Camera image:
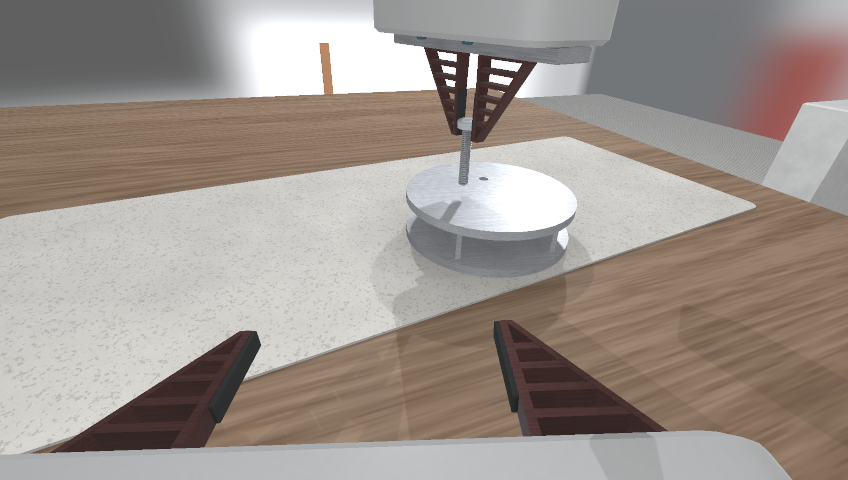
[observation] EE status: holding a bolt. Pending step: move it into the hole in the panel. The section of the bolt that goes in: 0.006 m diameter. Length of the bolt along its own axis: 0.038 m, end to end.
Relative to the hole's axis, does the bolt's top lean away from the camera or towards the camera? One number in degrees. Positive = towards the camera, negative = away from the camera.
2

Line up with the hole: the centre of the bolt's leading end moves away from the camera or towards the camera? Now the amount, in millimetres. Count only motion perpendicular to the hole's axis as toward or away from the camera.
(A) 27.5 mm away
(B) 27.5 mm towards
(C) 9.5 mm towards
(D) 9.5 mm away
A

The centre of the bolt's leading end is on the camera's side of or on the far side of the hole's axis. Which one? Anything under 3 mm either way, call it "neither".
camera's side

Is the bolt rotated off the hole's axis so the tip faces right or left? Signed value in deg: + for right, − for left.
0

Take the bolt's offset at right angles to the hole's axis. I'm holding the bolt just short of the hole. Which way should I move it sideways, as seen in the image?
Right.

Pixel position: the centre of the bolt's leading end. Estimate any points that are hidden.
(462, 183)

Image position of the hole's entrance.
(483, 178)

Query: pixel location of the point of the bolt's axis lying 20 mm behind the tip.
(465, 151)

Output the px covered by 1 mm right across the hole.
1.5

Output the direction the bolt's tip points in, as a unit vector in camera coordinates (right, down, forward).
[-0.02, 0.84, 0.55]

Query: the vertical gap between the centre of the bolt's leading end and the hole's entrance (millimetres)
6.9

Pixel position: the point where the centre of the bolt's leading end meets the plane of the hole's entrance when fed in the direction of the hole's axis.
(462, 194)

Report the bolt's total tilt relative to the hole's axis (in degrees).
2
